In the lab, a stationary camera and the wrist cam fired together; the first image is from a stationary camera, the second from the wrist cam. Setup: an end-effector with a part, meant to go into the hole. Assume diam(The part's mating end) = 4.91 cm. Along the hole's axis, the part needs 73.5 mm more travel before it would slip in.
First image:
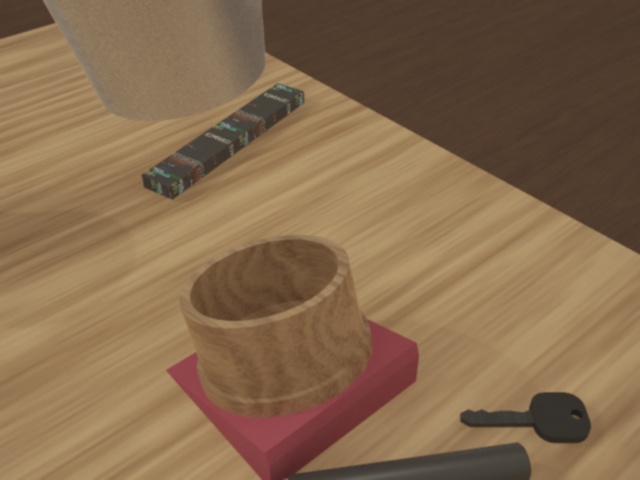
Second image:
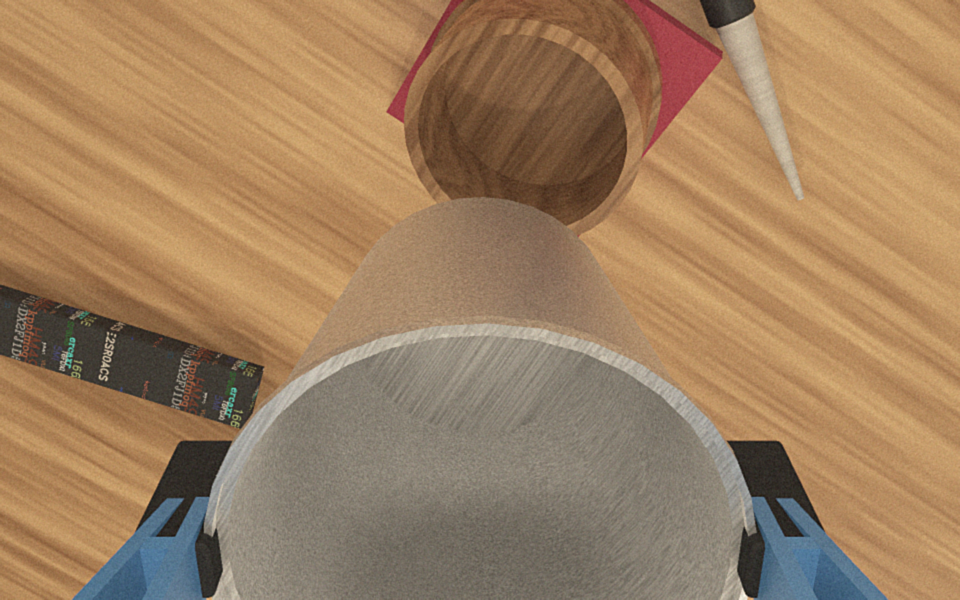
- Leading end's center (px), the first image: (182, 73)
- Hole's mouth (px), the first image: (263, 276)
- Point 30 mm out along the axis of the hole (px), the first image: (241, 197)
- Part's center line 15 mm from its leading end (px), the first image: (167, 25)
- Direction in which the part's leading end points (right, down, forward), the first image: [0.14, 0.73, 0.66]
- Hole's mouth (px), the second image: (520, 138)
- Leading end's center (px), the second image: (480, 322)
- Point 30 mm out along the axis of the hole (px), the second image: (494, 194)
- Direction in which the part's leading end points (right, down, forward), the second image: [0.00, -0.43, 0.90]
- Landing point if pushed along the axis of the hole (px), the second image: (547, 154)
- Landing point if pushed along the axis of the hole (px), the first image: (246, 287)
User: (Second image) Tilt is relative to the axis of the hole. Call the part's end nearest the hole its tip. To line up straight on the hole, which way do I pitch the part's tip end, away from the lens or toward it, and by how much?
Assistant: Toward the lens, 12.4°
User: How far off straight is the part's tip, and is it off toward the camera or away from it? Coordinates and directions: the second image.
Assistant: 12.4°, away from the camera
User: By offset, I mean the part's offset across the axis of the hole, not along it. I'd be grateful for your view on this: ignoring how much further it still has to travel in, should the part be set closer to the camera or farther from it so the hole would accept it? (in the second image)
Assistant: closer
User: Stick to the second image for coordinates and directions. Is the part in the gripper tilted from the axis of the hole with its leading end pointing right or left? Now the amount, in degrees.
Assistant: Left, 9.3 degrees
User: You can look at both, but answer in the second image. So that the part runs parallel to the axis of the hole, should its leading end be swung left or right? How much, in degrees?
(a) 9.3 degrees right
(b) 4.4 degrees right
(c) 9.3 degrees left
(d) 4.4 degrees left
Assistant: a
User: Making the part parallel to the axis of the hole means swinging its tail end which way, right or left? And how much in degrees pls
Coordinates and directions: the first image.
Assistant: 0.0 degrees
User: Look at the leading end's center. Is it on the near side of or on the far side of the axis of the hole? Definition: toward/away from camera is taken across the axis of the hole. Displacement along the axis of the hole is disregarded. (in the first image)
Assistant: Near side
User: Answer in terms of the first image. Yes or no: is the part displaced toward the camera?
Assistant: Yes
